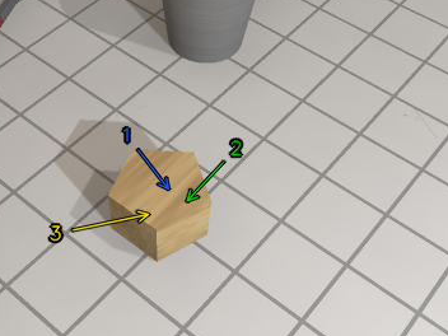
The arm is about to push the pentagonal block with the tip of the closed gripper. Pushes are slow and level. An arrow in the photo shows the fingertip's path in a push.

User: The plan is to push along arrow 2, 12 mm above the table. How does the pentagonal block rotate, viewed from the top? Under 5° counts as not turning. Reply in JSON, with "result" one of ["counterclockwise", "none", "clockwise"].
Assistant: {"result": "clockwise"}
